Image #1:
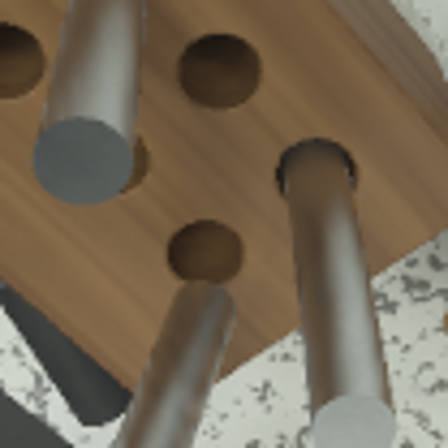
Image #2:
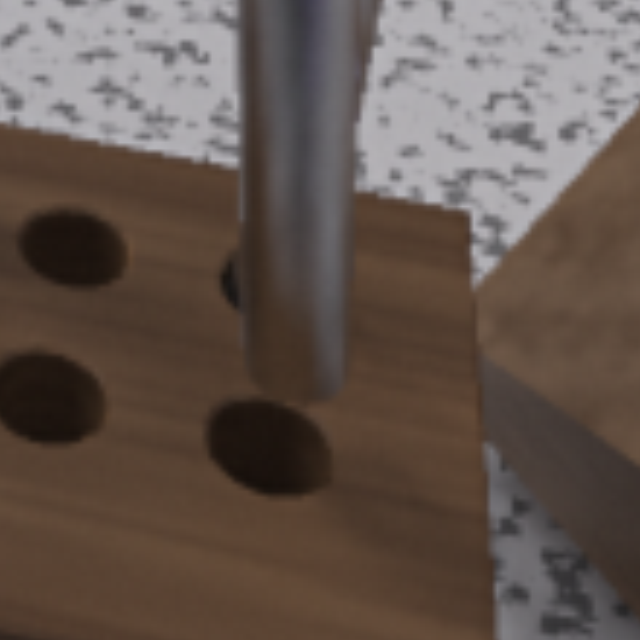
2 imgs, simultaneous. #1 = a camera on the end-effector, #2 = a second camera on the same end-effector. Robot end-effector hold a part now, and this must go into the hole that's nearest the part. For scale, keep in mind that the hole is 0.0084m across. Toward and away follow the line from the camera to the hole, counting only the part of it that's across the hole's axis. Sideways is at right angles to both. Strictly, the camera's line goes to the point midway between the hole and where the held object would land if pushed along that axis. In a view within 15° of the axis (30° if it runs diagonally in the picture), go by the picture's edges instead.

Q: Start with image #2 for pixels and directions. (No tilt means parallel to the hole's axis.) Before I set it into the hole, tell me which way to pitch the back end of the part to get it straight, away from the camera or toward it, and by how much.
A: Away from the camera by 11°

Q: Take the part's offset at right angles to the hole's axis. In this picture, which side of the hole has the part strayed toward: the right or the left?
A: It has strayed toward the right.

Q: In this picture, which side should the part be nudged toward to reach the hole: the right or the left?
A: It should be nudged toward the left.

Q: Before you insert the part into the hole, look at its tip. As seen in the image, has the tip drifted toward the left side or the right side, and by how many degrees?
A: The right side, 6 degrees

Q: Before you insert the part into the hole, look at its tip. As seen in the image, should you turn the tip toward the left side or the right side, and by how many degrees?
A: The left side, 6 degrees

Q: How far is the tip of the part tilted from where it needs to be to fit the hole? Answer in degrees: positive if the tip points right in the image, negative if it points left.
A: +6°
